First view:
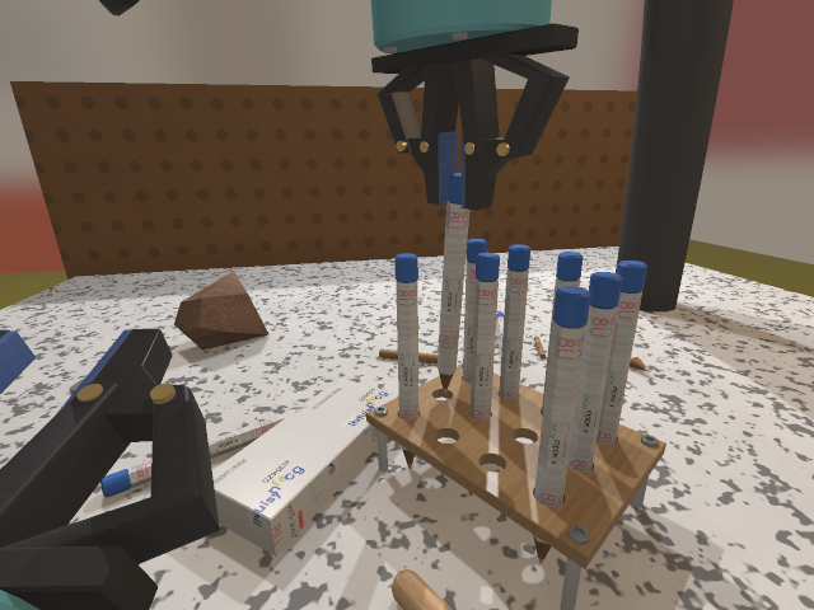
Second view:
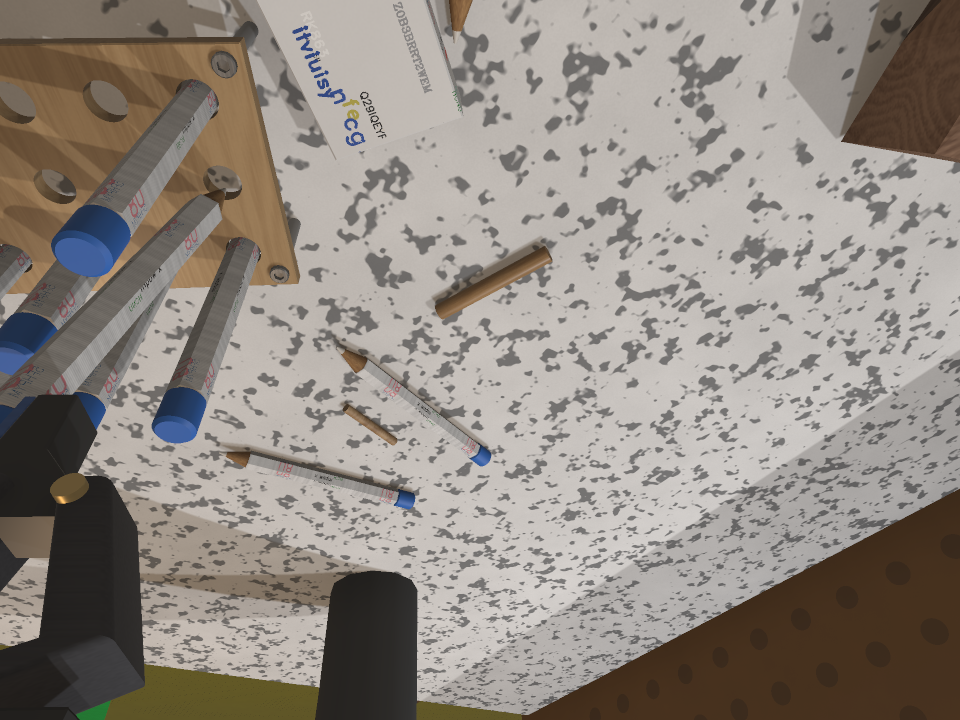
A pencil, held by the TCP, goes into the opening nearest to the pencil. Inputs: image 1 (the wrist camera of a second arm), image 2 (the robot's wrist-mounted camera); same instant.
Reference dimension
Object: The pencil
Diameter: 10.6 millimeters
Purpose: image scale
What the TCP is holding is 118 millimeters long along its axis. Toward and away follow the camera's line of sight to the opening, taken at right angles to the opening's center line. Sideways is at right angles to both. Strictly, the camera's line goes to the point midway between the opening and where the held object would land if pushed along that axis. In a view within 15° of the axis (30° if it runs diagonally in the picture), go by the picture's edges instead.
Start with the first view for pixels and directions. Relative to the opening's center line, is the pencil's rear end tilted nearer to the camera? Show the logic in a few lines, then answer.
Leading end at (444, 392)
50 mm back along its center line: (450, 314)
If it were straight, that would be at (446, 308)
The difference has a component of 4.3 px nearer to the camera
At about 0.66 px/mm, that's 4.3 / 0.66 = 6.5 mm
Its rear end leans asin(6.5 / 50) = 7° that way, so its leading end points further from the camera
=> Yes

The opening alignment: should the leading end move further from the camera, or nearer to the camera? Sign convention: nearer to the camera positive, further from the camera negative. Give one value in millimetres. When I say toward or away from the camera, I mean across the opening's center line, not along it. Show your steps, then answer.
The first view: leading end at (444, 392), opening at (442, 394)
The second view: leading end at (224, 189), opening at (222, 183)
Let g be the gap along the axis, d the offset away from the first view's camera, and s the offset to the right in the first view
s ≈ 1.3 mm
In the first view it looks 1.1 mm out along the axis: 0.86 g + 0.52 d = 1.1
In the second view it looks 1.4 mm across the axis (right is positive): 0.98 d - 0.2 s = 1.4
Solving: g = 0.3 mm, d = 1.7 mm
=> 1.7

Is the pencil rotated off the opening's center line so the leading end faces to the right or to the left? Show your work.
Leading end at (444, 392)
50 mm back along its center line: (450, 314)
If it were straight, that would be at (446, 308)
The difference has a component of 4.3 px to the right
At about 1.95 px/mm, that's 4.3 / 1.95 = 2.2 mm
Its rear end leans asin(2.2 / 50) = 3° that way, so its leading end points to the left
=> Left
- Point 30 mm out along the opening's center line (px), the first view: (443, 345)
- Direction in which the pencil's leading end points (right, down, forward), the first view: [-0.02, 0.89, 0.45]
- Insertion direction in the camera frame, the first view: [0.02, 0.95, 0.32]
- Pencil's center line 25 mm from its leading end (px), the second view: (192, 223)
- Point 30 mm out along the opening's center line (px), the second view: (197, 231)
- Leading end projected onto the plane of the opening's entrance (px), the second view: (224, 189)
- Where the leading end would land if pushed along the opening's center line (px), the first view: (444, 392)

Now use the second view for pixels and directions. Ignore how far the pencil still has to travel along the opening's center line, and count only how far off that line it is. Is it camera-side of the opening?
No.

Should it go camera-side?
Yes.
